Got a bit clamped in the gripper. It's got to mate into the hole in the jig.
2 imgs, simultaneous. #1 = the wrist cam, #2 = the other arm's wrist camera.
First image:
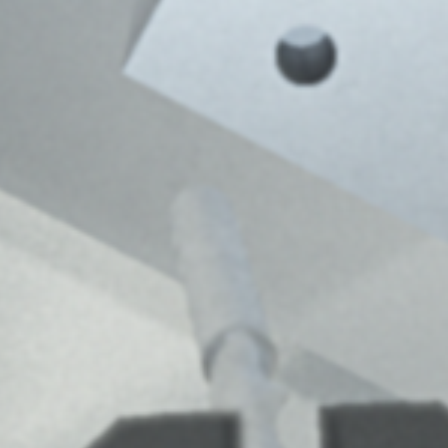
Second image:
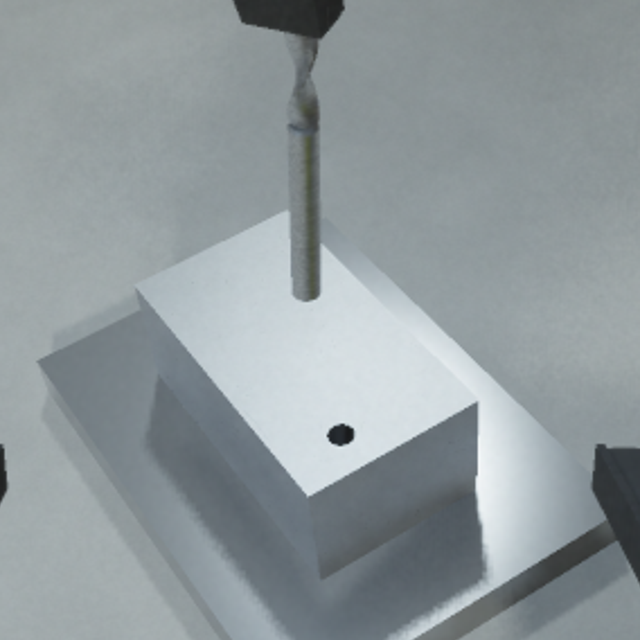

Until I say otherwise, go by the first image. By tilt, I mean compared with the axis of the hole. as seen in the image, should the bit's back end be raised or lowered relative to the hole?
it should be raised.
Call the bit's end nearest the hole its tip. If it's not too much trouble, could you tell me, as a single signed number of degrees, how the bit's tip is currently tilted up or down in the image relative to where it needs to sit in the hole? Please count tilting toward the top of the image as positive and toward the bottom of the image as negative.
+2°
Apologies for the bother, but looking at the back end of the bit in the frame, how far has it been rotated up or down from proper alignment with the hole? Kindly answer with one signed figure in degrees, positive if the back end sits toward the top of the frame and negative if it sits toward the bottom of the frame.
-2°
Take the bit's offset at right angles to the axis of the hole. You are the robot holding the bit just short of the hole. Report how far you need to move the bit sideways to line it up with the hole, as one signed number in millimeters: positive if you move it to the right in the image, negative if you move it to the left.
+7.4 mm
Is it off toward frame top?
No
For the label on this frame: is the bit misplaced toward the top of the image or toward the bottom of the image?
Bottom
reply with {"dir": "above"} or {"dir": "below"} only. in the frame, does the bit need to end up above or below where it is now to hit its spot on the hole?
{"dir": "above"}
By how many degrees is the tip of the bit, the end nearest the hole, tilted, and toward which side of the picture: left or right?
5° to the left
